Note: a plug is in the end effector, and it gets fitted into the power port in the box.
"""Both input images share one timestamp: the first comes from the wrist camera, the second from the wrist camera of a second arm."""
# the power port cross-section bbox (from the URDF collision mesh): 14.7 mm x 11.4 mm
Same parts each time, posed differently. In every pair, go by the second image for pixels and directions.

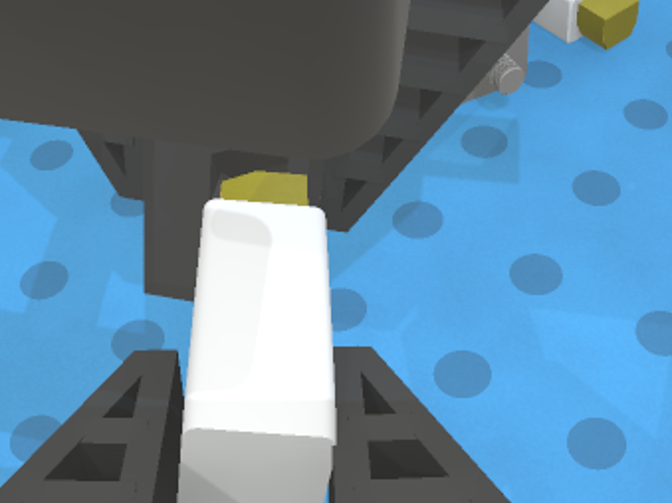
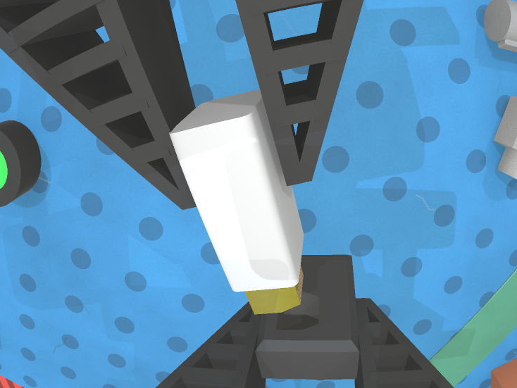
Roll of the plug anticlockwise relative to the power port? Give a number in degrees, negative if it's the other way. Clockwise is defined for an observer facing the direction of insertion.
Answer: -1
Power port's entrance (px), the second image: (298, 309)
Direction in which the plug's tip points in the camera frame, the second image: [0.20, 0.80, 0.57]

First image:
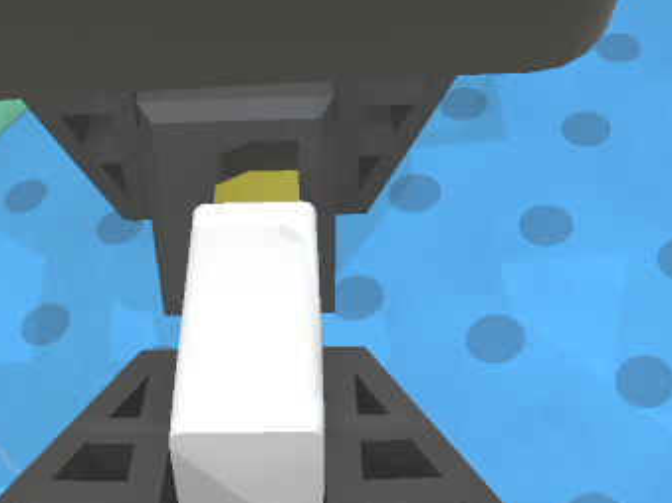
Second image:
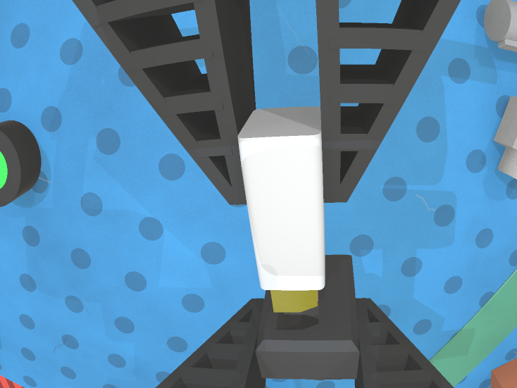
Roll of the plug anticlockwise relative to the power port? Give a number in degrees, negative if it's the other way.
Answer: 0
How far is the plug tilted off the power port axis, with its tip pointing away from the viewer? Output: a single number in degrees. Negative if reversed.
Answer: 0
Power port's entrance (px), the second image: (298, 309)
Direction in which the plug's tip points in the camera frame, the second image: [0.06, 0.81, 0.58]

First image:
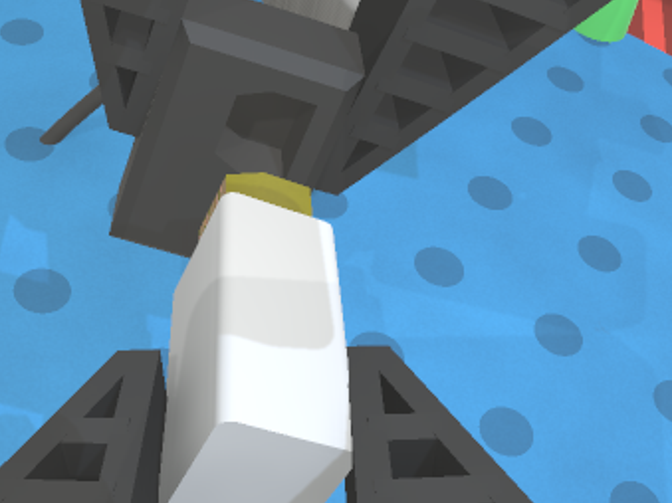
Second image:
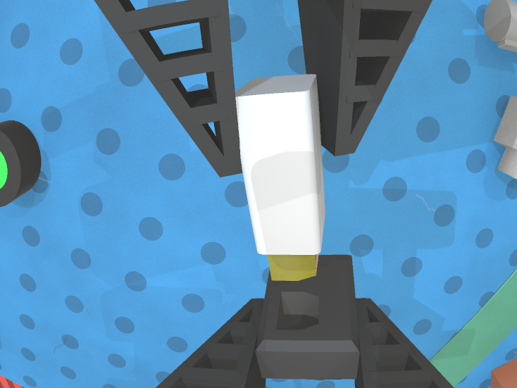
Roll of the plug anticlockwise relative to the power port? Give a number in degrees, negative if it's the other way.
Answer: -4
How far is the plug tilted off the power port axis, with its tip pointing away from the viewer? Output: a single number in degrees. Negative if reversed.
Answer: -1
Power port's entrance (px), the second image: (298, 309)
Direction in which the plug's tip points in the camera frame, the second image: [0.08, 0.82, 0.57]

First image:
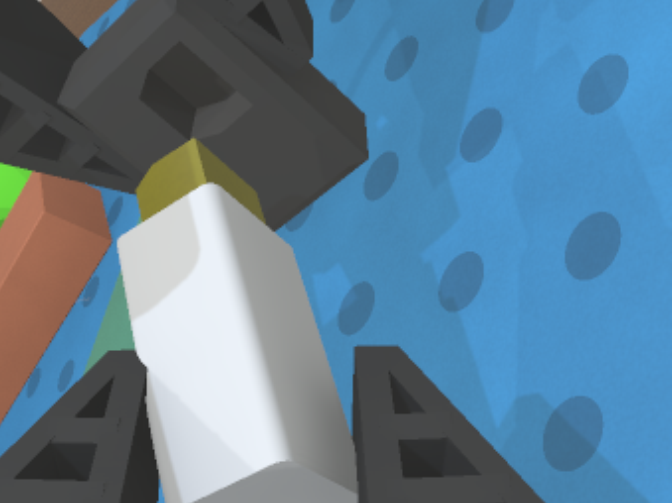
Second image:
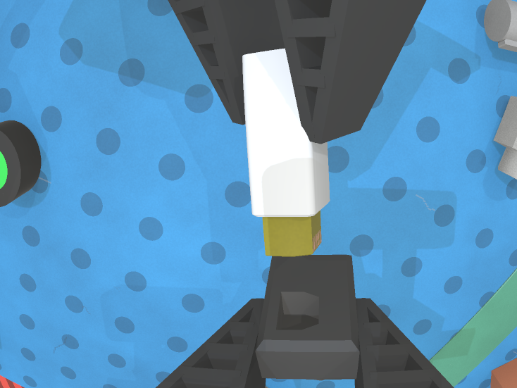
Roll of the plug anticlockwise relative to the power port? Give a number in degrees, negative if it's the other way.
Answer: -11
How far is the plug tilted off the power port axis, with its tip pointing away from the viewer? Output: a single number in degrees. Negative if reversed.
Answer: -21
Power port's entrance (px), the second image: (298, 309)
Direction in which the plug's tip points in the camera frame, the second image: [0.05, 0.97, 0.25]
